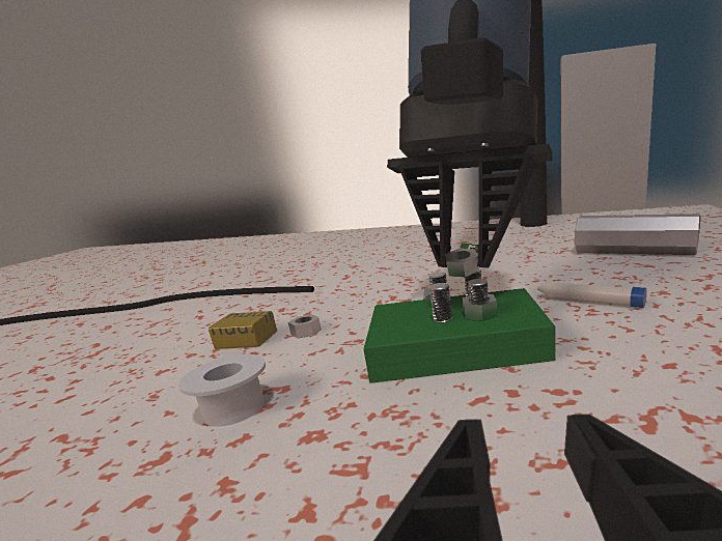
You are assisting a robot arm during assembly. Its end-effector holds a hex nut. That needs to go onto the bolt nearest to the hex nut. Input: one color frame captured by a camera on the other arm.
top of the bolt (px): [472, 270]
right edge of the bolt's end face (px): [481, 269]
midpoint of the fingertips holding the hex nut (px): [463, 267]
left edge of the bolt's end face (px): [463, 271]
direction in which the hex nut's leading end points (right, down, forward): [0.14, 0.84, 0.52]
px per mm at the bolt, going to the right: 1.5
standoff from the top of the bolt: 2.2 mm
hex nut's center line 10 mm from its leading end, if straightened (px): [461, 254]
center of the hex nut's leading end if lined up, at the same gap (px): [472, 266]
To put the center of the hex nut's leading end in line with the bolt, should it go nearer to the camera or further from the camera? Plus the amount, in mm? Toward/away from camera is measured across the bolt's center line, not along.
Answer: Hard to tell from this view: probably between 2.0 mm further and 13.0 mm further. A closer look or another angle would help.
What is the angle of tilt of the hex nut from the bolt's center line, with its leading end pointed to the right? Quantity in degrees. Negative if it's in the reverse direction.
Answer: +2.8
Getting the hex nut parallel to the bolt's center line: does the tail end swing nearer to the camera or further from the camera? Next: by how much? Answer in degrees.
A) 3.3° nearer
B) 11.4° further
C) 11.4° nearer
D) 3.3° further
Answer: B
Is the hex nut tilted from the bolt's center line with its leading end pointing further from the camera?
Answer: yes
